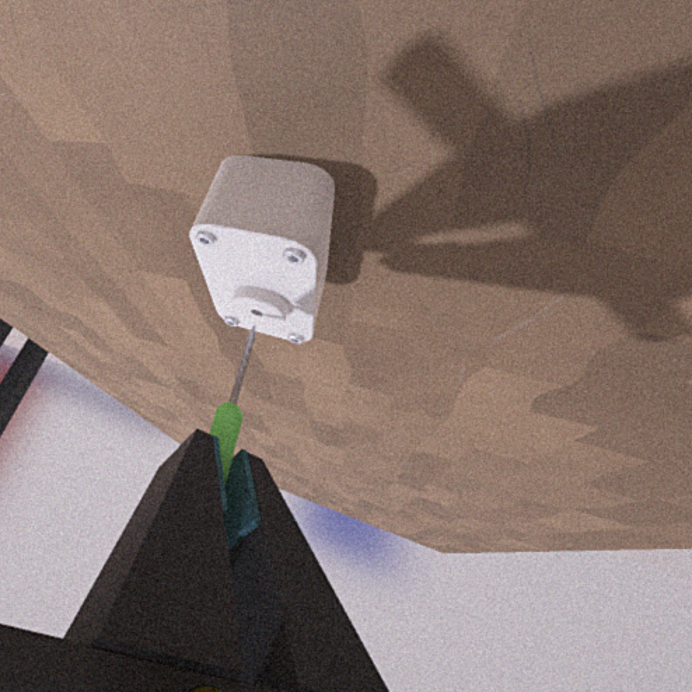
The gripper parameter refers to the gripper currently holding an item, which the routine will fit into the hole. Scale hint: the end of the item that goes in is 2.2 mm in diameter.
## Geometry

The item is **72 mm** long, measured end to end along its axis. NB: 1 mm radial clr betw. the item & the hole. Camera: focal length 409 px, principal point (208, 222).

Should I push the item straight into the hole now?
Yes. It's lined up and straight, so push it straight in.
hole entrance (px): (257, 312)
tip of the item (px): (255, 324)
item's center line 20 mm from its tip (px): (236, 390)
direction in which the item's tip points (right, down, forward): [0.32, -0.79, 0.53]
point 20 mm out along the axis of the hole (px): (237, 377)
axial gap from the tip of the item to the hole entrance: 4 mm
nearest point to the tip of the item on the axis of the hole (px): (253, 323)
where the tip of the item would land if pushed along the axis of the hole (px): (258, 313)
